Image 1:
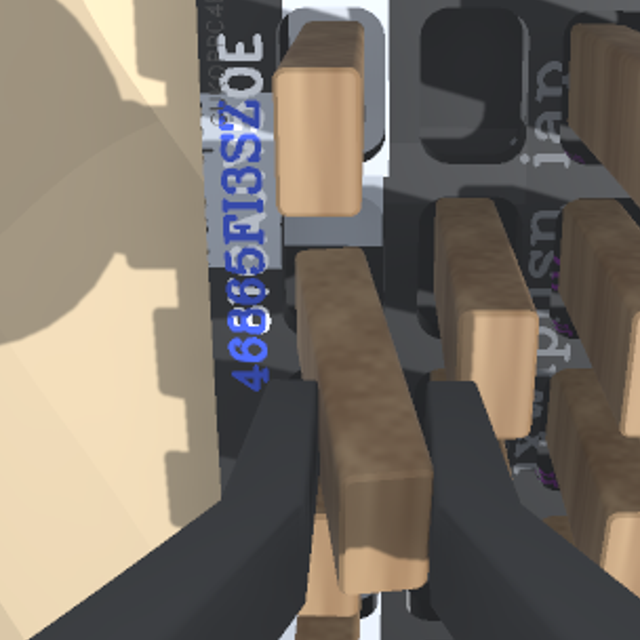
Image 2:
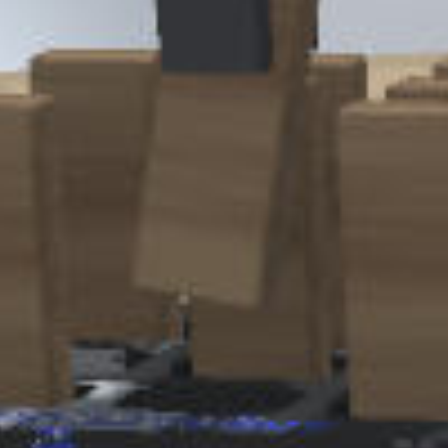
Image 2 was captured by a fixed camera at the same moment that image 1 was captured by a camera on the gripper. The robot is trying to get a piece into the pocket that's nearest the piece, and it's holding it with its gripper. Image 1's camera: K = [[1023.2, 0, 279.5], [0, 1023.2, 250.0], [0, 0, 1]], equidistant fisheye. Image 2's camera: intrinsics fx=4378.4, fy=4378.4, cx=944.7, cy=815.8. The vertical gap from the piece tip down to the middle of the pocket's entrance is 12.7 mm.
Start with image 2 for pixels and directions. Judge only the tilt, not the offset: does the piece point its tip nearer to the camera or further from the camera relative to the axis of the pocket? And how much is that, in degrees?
Nearer, 6°

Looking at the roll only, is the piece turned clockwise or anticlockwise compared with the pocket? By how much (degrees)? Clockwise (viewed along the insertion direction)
0°

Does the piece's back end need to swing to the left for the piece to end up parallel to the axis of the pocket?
Yes

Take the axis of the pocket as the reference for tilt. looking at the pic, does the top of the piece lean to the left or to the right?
right

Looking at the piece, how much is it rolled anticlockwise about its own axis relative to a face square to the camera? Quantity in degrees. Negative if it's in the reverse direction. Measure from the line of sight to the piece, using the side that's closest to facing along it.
-18

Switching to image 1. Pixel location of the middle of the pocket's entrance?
(333, 269)

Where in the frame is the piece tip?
(329, 300)

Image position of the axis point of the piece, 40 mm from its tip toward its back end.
(375, 492)

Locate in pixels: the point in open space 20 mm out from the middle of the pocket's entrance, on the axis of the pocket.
(327, 321)

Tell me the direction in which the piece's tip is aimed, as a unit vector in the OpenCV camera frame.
[-0.08, -0.46, 0.89]

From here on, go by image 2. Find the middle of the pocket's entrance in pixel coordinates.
(209, 399)

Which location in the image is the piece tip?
(203, 297)

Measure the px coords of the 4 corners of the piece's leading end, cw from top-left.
(132, 287), (155, 286), (273, 307), (252, 309)

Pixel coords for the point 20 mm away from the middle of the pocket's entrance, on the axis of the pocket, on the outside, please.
(200, 238)

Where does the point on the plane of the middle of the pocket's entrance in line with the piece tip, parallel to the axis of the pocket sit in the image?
(209, 399)

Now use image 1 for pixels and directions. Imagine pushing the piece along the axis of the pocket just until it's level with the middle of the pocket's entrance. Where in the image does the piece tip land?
(333, 268)
